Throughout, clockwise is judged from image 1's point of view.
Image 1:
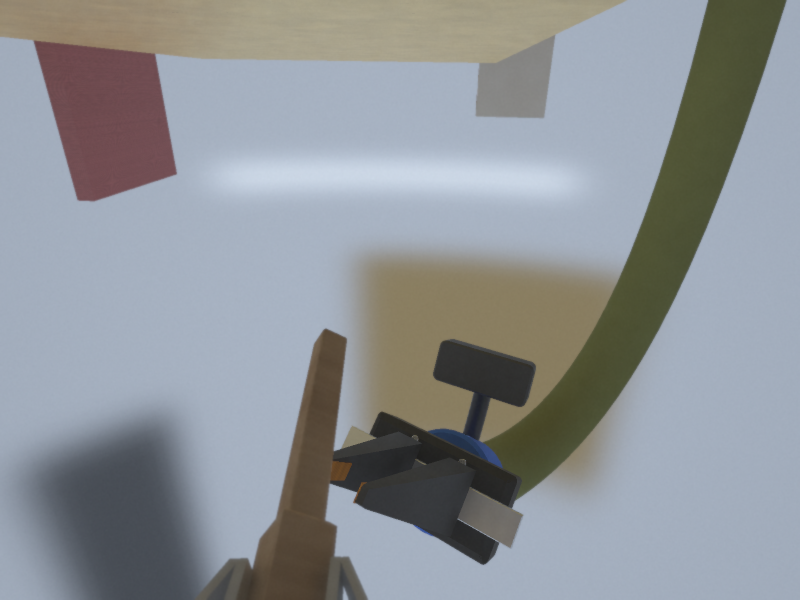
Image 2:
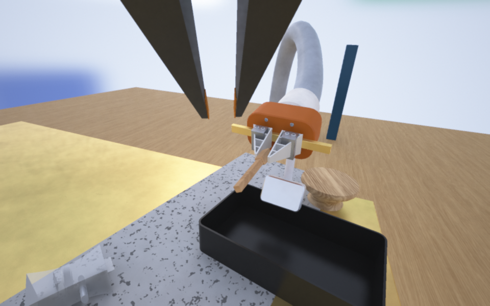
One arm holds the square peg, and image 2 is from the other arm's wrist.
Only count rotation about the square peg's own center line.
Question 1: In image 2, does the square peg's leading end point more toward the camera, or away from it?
Toward
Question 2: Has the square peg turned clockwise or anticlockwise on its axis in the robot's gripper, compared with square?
Clockwise
